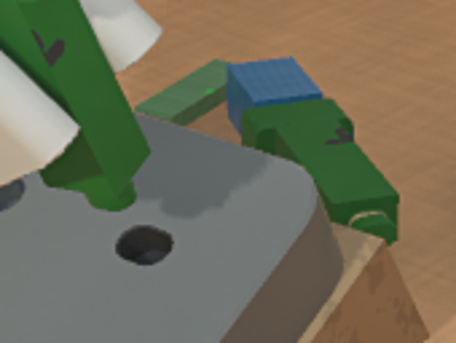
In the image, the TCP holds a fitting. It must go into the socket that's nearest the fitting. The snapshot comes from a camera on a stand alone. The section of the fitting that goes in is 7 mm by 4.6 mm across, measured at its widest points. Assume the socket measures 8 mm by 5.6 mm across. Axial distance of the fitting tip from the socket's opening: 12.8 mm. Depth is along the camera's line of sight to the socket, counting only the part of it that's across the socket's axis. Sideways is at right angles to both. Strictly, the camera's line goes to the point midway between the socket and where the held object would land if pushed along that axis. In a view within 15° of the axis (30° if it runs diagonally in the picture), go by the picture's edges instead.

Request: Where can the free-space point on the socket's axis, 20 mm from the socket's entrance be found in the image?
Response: (92, 144)
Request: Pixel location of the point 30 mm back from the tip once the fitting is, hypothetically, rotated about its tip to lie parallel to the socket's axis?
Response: (25, 29)
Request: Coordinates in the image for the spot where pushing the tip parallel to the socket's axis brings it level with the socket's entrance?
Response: (146, 261)
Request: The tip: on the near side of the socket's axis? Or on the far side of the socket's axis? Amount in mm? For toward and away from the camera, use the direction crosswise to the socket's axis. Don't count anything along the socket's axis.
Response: near side, 2.9 mm
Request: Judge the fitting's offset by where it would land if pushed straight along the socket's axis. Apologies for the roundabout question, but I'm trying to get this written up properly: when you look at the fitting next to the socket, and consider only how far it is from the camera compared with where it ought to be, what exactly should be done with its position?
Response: Move it farther from the camera
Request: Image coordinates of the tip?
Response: (113, 198)
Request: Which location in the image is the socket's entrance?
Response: (144, 245)
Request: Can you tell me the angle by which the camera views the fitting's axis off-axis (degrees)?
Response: 52 degrees
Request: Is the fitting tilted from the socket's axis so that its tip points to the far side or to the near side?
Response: near side
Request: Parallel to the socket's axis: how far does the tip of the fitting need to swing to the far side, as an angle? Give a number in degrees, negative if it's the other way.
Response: +5
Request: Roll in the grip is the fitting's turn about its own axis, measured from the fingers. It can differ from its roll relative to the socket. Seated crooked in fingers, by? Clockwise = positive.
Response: -6°
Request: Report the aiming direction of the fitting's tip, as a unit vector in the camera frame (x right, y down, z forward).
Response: [0.26, 0.70, 0.67]
